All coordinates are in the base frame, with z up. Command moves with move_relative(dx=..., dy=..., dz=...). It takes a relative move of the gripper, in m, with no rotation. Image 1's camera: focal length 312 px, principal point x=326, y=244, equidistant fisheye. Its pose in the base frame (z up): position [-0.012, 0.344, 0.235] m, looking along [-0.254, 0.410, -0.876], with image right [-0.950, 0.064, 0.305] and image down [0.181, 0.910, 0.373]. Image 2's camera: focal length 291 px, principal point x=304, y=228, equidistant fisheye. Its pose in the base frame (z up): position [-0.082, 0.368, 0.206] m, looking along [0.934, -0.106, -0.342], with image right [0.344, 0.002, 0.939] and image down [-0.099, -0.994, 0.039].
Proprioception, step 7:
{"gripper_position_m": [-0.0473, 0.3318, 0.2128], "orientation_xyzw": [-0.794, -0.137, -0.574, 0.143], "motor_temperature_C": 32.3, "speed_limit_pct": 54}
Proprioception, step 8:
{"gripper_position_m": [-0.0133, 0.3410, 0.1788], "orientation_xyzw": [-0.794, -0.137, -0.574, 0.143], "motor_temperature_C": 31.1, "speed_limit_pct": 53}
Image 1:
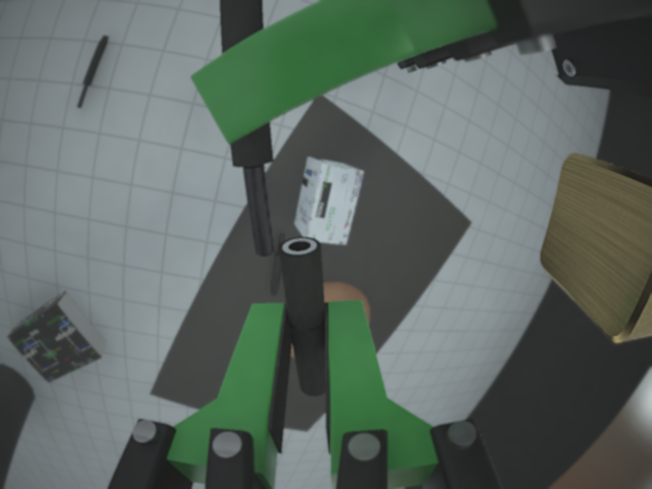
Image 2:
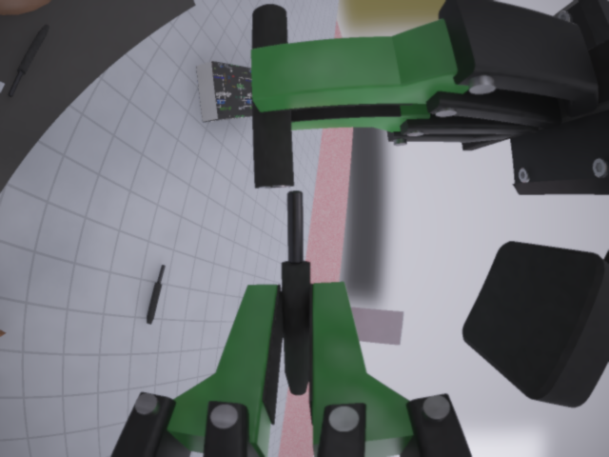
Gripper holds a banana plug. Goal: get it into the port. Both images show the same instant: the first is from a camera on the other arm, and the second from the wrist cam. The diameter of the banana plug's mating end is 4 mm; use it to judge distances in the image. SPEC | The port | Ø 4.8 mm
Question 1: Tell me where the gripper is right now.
[-0.0133, 0.3410, 0.1788]
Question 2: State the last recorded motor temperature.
31.1 C
